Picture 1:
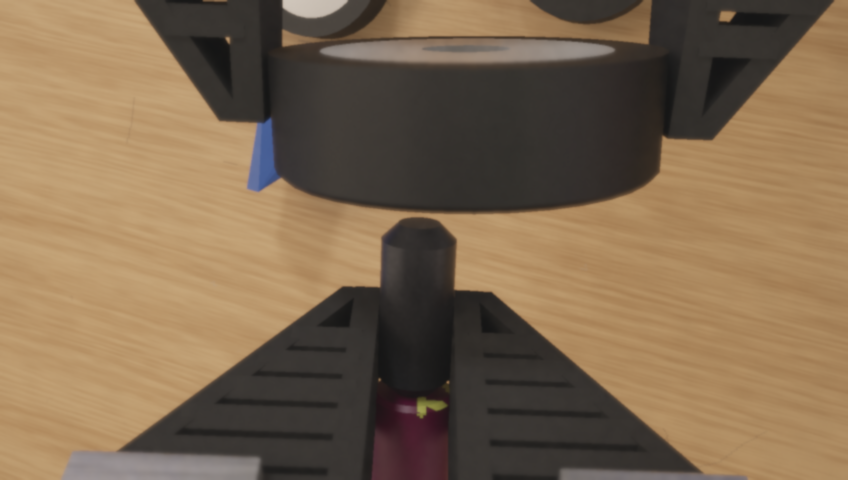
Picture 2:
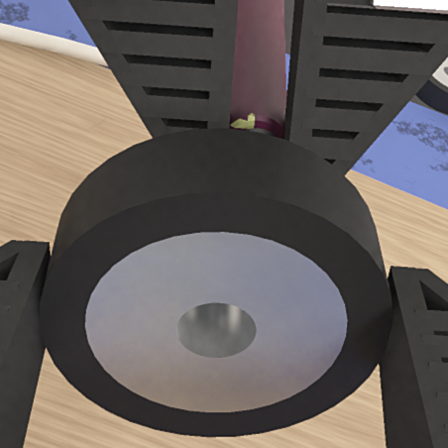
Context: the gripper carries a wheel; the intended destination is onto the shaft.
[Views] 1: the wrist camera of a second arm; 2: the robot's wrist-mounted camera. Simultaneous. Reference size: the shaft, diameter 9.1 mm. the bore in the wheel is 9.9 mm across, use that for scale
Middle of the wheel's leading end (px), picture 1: (465, 165)
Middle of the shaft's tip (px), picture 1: (419, 222)
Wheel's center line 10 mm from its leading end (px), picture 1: (465, 78)
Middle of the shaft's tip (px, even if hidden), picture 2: (253, 231)
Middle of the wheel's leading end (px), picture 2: (216, 258)
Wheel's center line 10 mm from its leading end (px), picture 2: (216, 312)
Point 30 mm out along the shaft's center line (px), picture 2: (249, 400)
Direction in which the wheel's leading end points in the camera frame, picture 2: [0.00, -0.63, 0.78]
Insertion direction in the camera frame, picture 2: [0.05, -0.63, 0.78]
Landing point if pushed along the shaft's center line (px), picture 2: (219, 224)
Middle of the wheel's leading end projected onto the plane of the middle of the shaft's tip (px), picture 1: (462, 226)
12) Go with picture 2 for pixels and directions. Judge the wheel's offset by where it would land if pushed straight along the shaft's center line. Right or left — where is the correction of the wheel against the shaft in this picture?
Right
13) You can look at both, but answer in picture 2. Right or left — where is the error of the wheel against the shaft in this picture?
Left
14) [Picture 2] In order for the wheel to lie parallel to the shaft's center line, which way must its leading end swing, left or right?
Right
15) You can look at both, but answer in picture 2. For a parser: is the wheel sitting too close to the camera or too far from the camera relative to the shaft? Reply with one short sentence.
It is too close to the camera.
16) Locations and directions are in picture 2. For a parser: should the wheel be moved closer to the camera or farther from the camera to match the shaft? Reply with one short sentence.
It should be moved farther from the camera.
